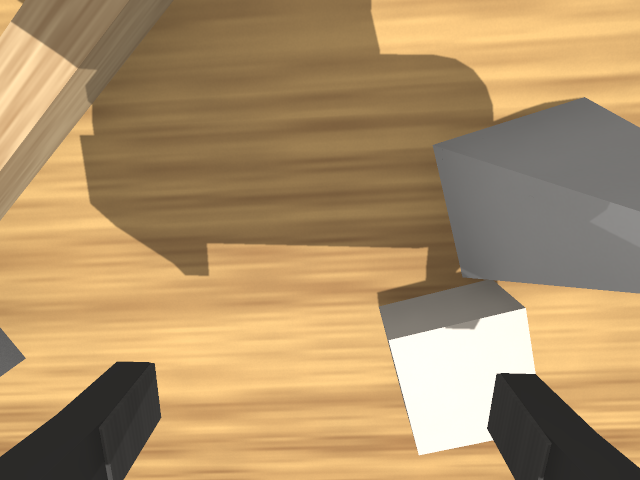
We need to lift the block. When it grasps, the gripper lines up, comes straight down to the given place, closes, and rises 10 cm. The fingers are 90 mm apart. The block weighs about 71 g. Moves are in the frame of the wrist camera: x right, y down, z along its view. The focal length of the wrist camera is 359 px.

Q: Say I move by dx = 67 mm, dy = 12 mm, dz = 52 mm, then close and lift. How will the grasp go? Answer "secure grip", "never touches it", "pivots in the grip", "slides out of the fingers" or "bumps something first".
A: secure grip

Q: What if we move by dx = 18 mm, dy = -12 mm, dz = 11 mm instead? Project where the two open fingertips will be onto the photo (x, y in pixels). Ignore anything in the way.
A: (232, 335) and (532, 344)

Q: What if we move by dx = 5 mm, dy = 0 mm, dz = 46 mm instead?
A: (222, 342) and (448, 349)

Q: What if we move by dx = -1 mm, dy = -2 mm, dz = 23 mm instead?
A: (186, 355) and (456, 363)

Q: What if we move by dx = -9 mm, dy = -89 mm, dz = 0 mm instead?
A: (126, 63) and (458, 67)

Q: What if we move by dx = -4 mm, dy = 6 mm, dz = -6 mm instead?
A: (133, 424) and (487, 436)

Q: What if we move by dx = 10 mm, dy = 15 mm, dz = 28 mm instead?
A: (222, 399) and (480, 408)
